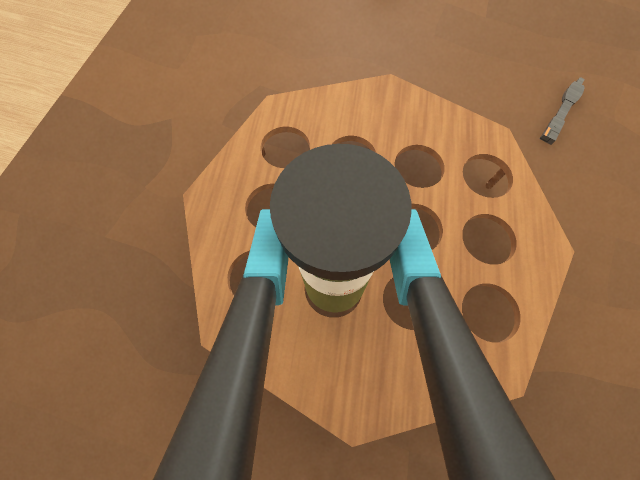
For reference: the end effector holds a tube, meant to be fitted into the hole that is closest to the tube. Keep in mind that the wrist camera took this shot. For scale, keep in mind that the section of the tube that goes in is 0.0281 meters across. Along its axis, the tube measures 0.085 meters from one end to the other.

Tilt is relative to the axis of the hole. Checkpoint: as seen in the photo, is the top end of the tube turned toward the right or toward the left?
left
